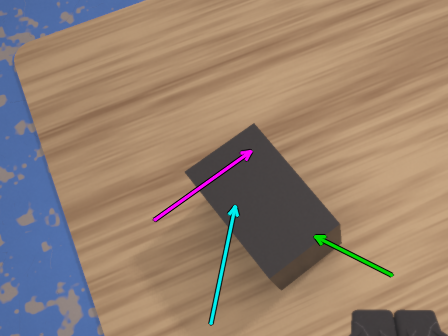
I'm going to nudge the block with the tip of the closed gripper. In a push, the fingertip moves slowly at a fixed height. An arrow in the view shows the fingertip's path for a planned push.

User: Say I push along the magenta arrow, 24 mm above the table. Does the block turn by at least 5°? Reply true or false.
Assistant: true
